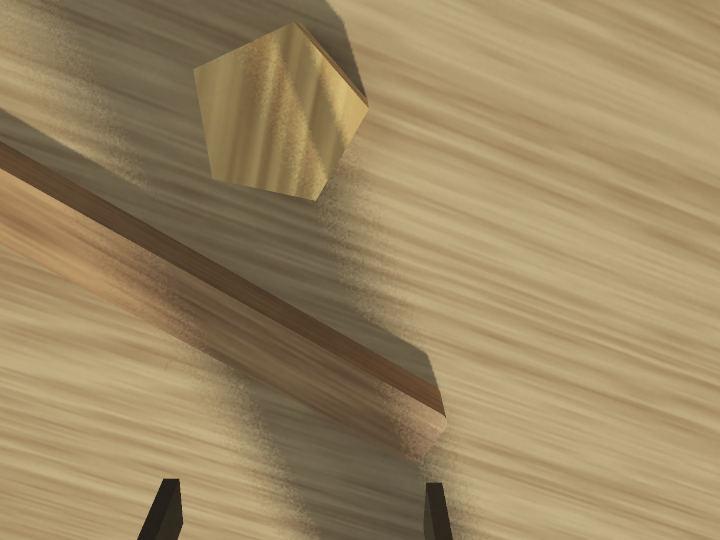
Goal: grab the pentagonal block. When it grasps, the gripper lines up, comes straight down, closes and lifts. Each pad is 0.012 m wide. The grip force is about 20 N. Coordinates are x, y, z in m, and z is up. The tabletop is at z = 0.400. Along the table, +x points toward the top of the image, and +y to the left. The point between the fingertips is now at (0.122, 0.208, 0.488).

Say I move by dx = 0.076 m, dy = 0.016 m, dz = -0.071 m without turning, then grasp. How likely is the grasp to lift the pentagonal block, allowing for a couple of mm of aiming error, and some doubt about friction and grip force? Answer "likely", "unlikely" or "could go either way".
unlikely
